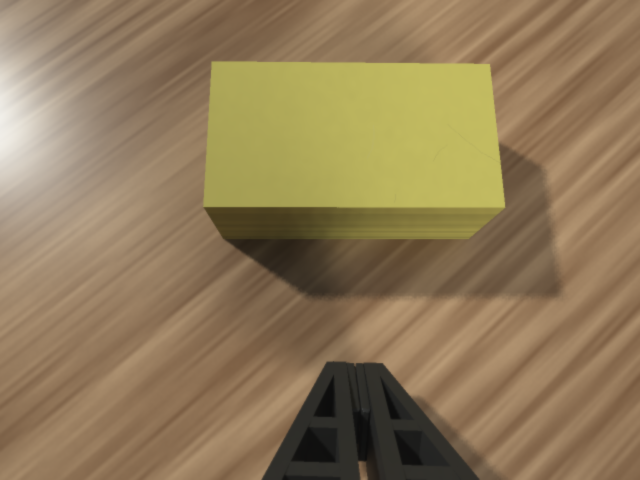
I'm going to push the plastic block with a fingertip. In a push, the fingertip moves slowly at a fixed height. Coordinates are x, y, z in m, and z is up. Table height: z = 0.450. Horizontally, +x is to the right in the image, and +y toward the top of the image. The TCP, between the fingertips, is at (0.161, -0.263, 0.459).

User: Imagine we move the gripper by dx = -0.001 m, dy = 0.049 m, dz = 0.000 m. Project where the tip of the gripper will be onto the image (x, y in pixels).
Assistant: (346, 178)

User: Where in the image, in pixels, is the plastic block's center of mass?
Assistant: (348, 156)

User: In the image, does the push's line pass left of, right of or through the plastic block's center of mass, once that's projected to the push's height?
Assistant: Through it

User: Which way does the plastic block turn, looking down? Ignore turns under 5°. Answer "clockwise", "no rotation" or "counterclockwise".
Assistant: no rotation

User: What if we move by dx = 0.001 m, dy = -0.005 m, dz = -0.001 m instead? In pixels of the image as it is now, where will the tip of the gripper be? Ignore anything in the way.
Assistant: (355, 408)

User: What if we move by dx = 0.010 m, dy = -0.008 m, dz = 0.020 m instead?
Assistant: (419, 437)

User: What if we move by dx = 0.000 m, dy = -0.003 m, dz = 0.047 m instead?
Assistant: (385, 419)
